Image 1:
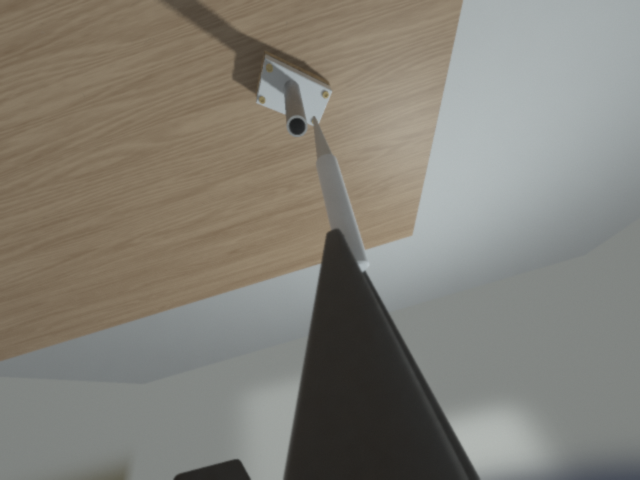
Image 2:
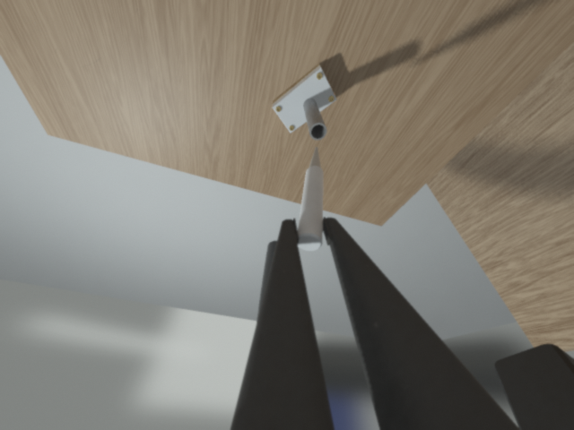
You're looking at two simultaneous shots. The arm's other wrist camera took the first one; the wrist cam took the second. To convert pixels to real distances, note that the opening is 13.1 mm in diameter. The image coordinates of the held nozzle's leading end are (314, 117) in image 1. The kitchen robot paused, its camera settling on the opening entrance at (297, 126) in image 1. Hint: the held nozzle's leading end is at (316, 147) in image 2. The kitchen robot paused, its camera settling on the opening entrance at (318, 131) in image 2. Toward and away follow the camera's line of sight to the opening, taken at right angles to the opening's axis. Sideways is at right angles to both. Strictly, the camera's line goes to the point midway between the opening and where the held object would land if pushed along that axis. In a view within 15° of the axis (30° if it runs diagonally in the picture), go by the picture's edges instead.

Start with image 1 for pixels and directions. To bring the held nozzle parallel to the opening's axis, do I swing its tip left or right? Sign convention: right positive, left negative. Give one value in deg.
0.9

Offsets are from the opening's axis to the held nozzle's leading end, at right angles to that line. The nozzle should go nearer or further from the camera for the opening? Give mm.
Further, 4.9 mm.

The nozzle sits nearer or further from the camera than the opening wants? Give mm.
Nearer, 4.9 mm.

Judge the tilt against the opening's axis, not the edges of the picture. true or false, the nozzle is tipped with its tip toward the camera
true

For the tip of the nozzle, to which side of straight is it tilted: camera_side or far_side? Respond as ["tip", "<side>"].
["tip", "camera_side"]
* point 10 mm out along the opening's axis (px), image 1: (298, 132)
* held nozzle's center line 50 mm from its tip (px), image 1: (326, 162)
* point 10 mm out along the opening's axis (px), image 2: (319, 136)
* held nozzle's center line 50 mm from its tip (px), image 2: (314, 173)
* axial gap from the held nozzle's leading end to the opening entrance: 2.4 mm
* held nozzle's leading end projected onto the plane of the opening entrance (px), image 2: (316, 146)
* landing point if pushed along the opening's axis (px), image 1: (313, 116)

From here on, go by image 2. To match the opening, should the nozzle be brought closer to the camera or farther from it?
Closer

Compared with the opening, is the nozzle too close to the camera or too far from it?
Too far
